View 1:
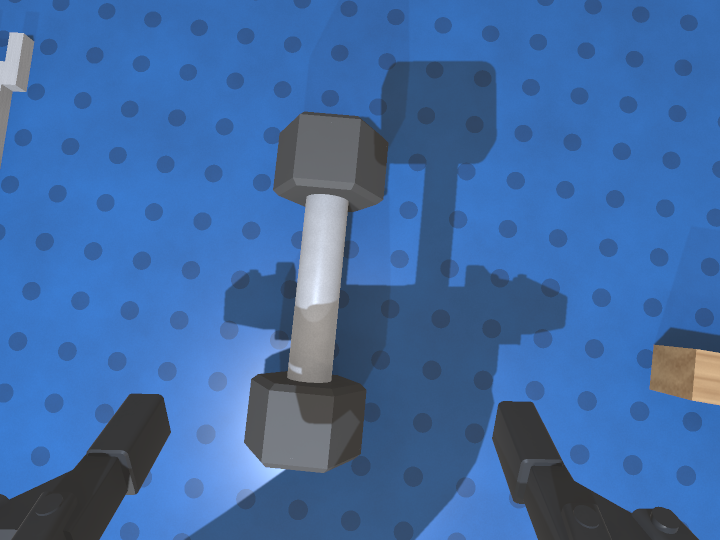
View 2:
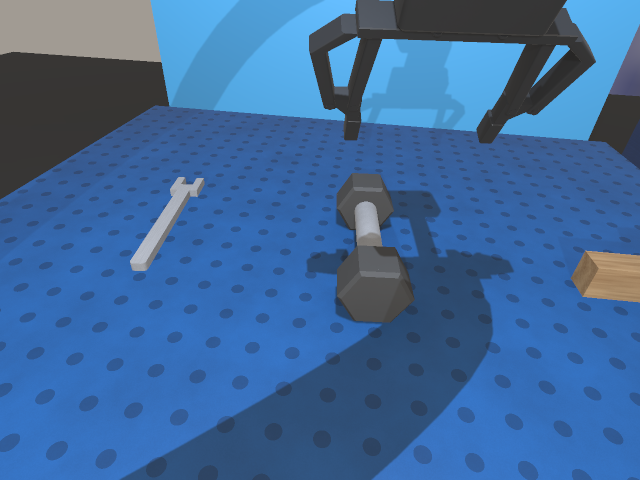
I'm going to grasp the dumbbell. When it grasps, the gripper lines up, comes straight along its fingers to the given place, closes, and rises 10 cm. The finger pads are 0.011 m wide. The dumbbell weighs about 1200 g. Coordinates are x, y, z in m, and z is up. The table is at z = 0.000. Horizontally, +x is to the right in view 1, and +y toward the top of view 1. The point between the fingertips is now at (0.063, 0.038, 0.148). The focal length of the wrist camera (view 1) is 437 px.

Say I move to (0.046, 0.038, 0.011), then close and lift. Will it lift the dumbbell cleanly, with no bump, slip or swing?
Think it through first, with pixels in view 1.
Open fingertips: (244, 361) and (396, 364)
Their height above the table: 0.011 m
Way in: clear.
The fingers overlap it by 0.054 m from their tips.
Width at the pads: 0.062 m
Once gripped, the pads press on it about 20° from head-on.
Weight: about 1200 g
Center of mass: (318, 287)
That's more twist than the pads can resist.
Answer: No

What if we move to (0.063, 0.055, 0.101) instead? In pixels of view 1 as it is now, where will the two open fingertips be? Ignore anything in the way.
(223, 340) and (456, 345)

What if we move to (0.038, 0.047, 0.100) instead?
(159, 363) and (390, 367)

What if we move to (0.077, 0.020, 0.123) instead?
(243, 455) and (517, 461)

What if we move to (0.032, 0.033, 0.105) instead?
(136, 402) and (376, 407)

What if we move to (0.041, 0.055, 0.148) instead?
(93, 352) and (414, 359)

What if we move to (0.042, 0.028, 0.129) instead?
(126, 435) and (409, 441)

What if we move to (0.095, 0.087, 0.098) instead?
(310, 258) and (534, 262)
